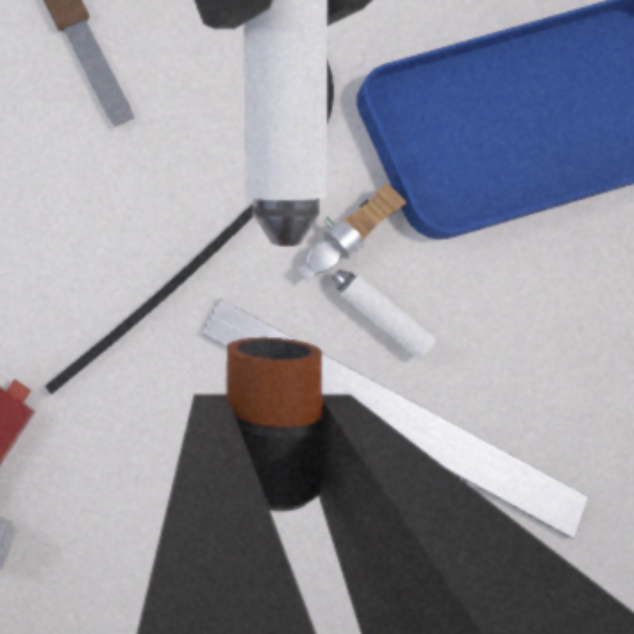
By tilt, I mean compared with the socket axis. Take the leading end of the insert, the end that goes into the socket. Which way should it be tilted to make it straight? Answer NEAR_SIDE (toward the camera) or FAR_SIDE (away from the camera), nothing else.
NEAR_SIDE
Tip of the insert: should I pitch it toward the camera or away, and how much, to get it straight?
Toward, 4°
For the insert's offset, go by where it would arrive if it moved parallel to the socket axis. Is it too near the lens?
No
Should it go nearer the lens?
Yes
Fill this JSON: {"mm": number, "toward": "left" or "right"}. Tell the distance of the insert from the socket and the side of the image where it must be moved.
{"mm": 1.8, "toward": "left"}
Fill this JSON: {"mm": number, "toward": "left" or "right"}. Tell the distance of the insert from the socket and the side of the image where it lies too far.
{"mm": 1.8, "toward": "right"}
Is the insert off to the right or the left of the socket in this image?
The right
